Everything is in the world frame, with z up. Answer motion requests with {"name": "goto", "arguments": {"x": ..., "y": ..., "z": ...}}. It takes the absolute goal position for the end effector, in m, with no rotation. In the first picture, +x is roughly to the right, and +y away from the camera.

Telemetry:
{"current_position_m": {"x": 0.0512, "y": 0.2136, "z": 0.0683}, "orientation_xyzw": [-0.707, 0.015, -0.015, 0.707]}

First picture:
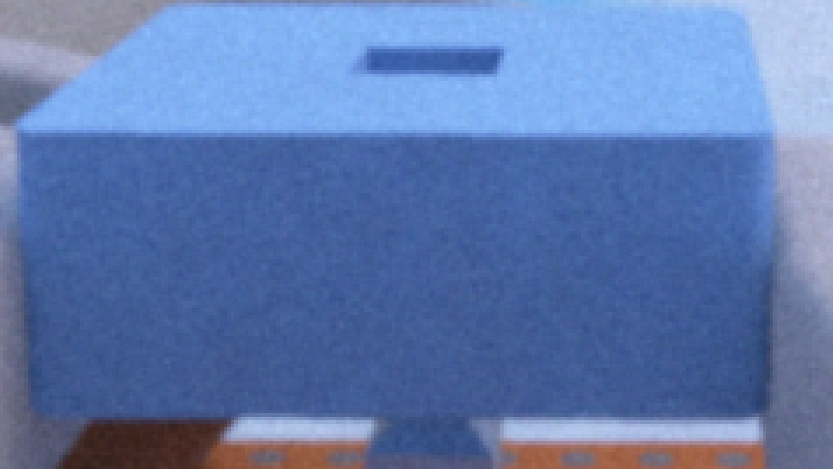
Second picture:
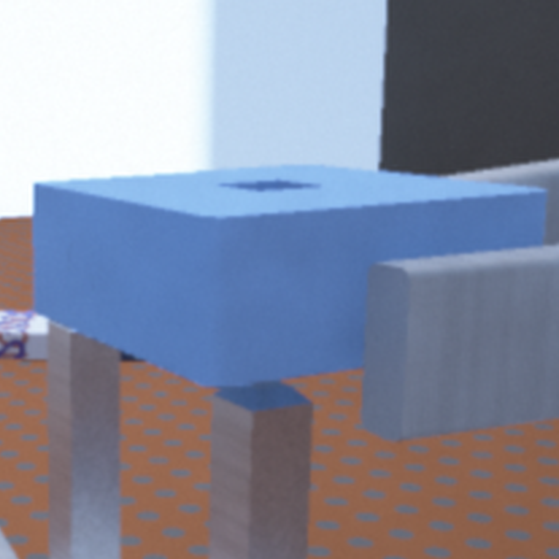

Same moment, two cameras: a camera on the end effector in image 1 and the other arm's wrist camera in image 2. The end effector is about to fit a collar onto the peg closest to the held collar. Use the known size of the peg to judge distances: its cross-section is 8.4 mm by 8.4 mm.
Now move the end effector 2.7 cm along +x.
{"name": "goto", "arguments": {"x": 0.0782, "y": 0.2136, "z": 0.0683}}
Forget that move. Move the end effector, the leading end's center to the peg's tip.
{"name": "goto", "arguments": {"x": 0.0512, "y": 0.2138, "z": 0.0616}}
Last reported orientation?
[-0.707, 0.015, -0.015, 0.707]
